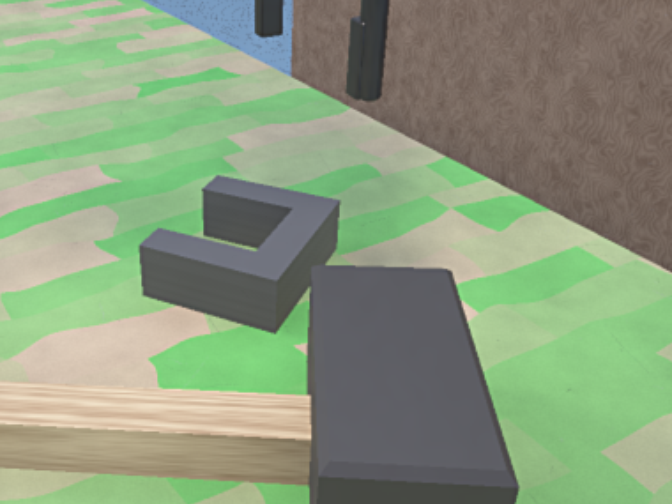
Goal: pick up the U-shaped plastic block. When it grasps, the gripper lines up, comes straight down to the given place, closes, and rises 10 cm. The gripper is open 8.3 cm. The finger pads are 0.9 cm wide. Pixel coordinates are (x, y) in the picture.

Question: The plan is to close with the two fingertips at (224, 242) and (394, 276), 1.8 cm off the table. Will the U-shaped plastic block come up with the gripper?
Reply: Yes
